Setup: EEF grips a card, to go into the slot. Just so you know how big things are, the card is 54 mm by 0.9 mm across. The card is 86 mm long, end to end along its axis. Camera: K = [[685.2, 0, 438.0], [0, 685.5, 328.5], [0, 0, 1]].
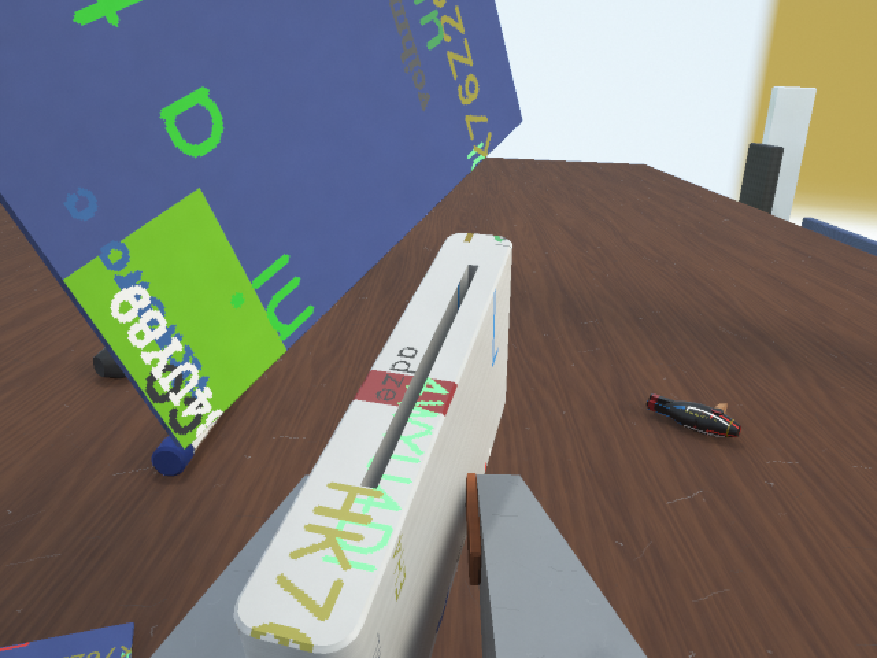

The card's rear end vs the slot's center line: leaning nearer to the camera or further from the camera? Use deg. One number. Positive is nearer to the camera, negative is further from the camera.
+1
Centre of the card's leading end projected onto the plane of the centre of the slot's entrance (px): [407, 467]
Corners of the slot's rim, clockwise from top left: [467, 265], [478, 266], [377, 486], [360, 483]
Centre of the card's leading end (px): [393, 245]
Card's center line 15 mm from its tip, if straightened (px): [382, 81]
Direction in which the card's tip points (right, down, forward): [0.29, 0.78, 0.55]

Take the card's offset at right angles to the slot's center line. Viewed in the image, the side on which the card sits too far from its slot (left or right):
Left
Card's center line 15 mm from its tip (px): [334, 91]
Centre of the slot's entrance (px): [432, 351]

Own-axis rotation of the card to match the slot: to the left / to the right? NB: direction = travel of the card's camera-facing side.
Right

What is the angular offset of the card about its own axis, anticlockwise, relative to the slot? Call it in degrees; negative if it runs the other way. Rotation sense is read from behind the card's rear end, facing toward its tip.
-18

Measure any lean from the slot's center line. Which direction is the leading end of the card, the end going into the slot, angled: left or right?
right

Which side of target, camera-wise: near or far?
Near.

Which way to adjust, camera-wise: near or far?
Far.
